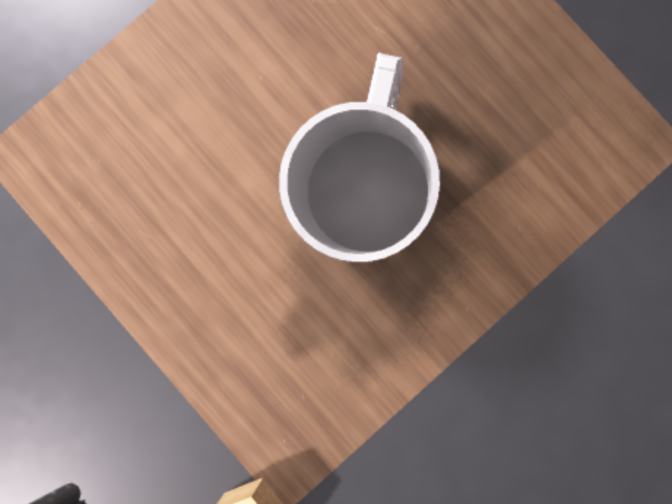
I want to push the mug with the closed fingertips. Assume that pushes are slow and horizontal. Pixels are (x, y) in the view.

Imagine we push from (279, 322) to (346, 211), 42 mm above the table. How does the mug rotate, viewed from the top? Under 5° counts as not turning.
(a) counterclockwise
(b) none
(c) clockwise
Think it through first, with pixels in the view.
In the view, it goes mostly up.
The center of mass is at (367, 176).
The push's line passes through the center of mass.
Pushing up, through the center of mass, slides it with almost no turn.
Answer: b
